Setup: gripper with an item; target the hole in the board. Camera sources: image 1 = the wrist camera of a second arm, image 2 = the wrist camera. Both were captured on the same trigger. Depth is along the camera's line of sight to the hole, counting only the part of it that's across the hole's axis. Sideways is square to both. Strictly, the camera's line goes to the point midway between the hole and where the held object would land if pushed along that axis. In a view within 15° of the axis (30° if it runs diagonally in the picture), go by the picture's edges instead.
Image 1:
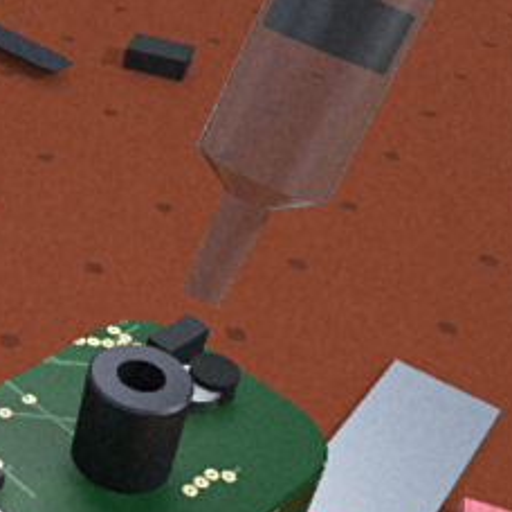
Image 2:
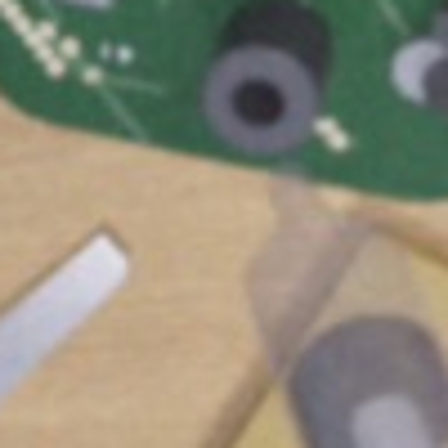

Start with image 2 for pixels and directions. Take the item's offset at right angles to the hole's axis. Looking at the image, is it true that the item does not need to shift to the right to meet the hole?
Yes

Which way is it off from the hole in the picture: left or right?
Right

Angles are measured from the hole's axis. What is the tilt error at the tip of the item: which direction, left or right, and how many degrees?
Left, 21°

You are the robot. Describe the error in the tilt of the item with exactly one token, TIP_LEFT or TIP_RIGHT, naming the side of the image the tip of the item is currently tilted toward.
TIP_LEFT

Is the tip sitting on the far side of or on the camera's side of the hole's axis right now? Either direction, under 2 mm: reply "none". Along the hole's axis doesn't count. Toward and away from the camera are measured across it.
none

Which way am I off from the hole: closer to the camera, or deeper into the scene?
Deeper into the scene.
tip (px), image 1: [200, 296]
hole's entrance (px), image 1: [141, 375]
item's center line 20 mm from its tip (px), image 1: [285, 125]
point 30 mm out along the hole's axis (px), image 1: [201, 139]
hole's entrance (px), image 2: [258, 103]
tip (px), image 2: [287, 181]
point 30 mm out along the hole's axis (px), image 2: [198, 275]
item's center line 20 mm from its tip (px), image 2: [339, 312]
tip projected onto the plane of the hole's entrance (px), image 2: [303, 128]
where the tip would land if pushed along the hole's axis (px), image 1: [180, 367]
